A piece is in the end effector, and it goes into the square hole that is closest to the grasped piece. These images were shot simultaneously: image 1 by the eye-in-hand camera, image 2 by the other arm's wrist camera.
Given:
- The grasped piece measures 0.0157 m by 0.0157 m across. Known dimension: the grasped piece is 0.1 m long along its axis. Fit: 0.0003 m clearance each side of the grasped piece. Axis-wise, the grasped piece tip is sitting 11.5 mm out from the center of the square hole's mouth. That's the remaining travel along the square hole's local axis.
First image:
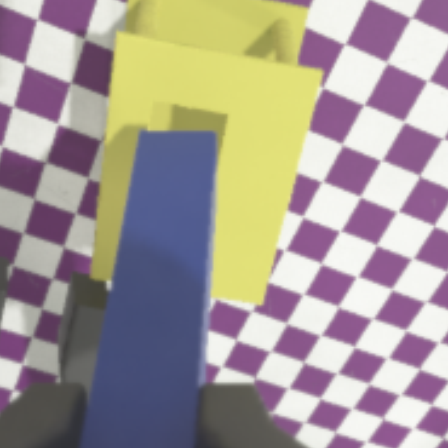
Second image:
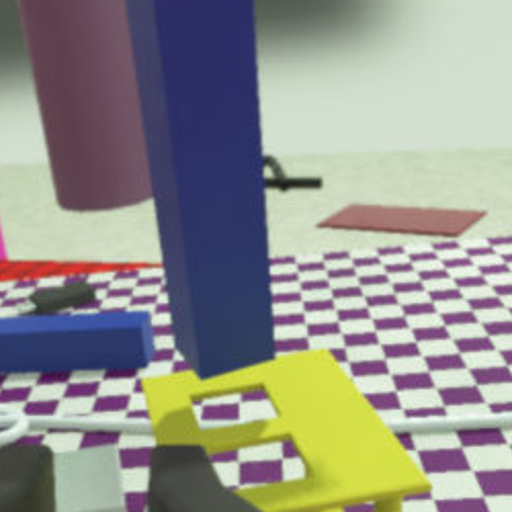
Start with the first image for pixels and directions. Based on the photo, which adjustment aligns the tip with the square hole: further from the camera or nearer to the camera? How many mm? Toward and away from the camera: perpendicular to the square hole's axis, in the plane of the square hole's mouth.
0.6 mm further
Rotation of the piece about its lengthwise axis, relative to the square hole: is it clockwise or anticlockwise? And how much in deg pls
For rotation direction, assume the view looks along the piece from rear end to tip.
11° anticlockwise
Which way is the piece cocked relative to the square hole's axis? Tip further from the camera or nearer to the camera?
nearer
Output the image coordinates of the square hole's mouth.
(184, 143)
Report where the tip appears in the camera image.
(179, 164)
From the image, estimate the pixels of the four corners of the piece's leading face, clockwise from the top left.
(139, 130), (216, 131), (217, 197), (144, 195)
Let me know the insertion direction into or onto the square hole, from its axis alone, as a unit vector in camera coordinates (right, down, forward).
[-0.01, -0.66, 0.75]
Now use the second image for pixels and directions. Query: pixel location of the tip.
(223, 352)
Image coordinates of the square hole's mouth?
(233, 404)
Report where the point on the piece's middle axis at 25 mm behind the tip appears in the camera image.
(211, 232)
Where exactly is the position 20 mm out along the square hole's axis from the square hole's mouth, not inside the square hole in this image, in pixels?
(224, 313)
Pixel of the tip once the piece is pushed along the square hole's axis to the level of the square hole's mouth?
(228, 404)
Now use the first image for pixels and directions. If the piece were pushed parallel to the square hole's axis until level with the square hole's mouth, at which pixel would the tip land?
(181, 140)
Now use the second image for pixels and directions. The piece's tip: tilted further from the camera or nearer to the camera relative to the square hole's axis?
further
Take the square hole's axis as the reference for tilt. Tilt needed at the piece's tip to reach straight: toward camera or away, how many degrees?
Toward, 5°
